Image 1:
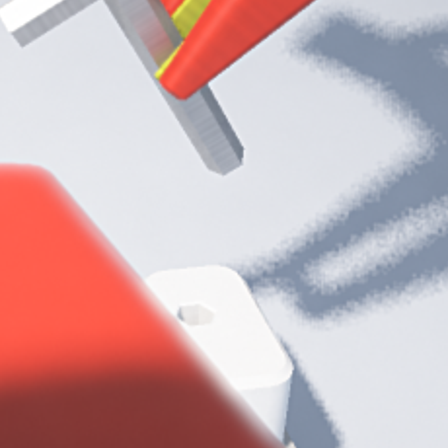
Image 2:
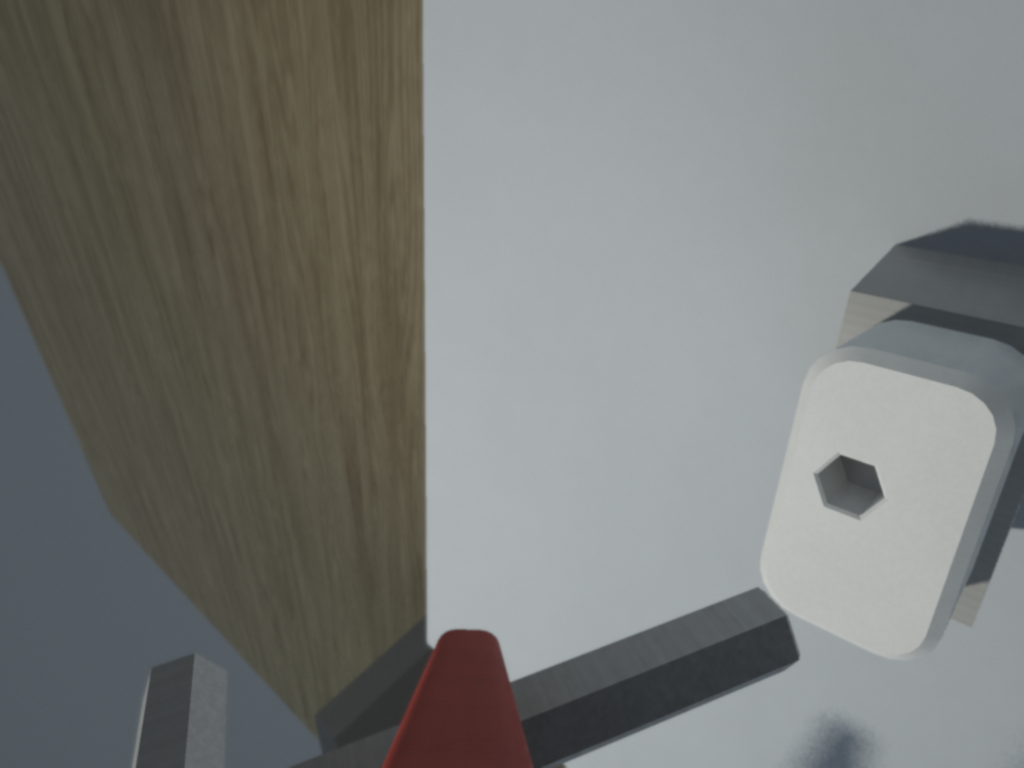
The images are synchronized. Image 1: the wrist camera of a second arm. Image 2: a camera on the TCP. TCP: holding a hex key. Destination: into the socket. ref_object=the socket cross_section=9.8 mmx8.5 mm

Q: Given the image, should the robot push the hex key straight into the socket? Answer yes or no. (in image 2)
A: No. Swing the hex key's tail end 32 degrees to the right and 11 degrees toward the top of the picture, pivoting on its tip. Roll it 3 degrees clockwise, as seen from its tail end. Move the hex key 4.6 mm to the left. Then slide it straight in.
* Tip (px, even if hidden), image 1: (226, 160)
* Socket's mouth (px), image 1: (195, 313)
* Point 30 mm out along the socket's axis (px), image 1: (203, 206)
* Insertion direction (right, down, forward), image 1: [0.00, 0.86, 0.52]
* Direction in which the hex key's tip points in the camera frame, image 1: [0.45, 0.54, 0.71]
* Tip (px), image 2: (775, 627)
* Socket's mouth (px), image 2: (849, 486)
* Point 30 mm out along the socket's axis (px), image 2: (772, 566)
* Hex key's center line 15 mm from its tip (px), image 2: (648, 678)
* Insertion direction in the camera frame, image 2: [0.65, -0.22, 0.73]
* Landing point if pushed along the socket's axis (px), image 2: (882, 496)
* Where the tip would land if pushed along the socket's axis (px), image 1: (213, 310)
